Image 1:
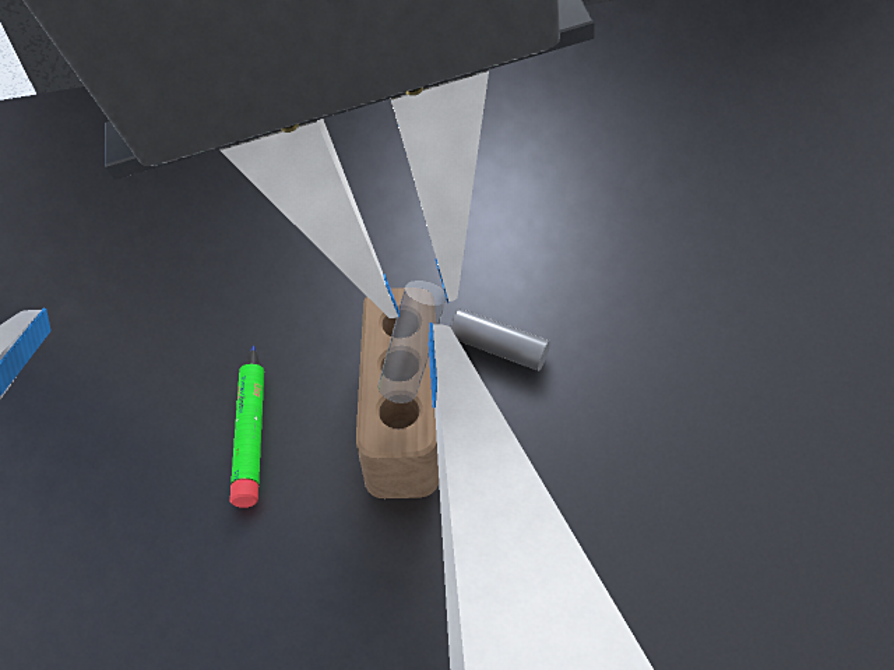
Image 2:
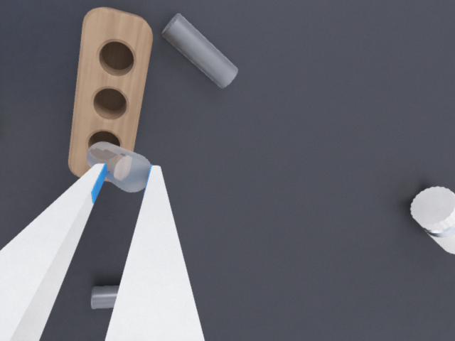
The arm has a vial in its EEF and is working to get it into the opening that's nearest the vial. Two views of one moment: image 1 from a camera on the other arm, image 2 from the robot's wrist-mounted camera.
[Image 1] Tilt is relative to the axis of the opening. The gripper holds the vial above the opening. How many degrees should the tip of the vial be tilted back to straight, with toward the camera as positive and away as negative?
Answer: -14.7°
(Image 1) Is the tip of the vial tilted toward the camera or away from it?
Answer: toward
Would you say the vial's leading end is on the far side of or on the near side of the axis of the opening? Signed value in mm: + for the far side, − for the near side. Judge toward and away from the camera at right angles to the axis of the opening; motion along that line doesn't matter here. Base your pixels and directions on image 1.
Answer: -0.4
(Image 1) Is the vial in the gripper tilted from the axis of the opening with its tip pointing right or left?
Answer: Left
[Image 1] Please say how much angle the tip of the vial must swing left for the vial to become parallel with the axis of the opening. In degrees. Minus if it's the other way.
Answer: -18.1
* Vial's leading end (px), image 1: [396, 391]
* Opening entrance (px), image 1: [399, 409]
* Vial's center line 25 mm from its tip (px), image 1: [410, 345]
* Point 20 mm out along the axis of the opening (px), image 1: [396, 384]
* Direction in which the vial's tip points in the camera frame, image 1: [-0.26, 0.79, 0.55]
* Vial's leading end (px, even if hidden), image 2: [102, 156]
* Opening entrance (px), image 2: [104, 146]
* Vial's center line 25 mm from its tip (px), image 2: [115, 163]
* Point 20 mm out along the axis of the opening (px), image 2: [101, 159]
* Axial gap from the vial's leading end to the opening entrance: 15.3 mm
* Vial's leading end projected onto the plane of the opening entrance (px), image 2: [104, 147]
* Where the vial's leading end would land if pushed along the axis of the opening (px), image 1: [399, 410]
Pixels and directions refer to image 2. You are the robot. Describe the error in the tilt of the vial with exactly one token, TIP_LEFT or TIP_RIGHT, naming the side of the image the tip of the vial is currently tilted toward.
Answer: TIP_LEFT
